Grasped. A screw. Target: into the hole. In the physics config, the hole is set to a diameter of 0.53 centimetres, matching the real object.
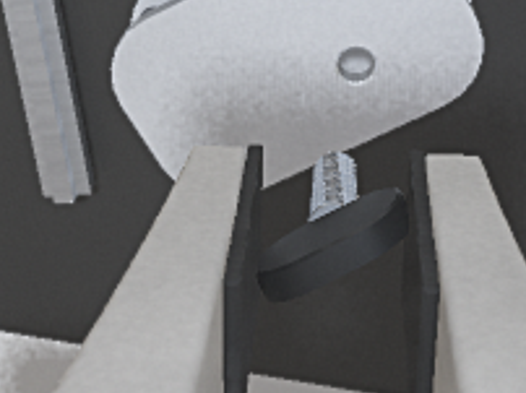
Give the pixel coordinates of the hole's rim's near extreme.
(356, 49)
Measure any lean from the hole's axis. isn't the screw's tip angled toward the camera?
no
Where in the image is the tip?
(335, 172)
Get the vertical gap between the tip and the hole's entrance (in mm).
30
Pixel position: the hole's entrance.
(356, 66)
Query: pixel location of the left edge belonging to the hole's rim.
(337, 66)
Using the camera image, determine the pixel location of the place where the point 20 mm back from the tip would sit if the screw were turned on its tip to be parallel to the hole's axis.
(334, 276)
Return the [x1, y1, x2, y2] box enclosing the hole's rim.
[337, 49, 374, 83]
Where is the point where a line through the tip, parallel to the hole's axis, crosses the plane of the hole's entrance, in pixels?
(336, 60)
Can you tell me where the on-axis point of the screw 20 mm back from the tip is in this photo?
(333, 220)
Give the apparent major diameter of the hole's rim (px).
38
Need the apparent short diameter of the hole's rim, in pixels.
34
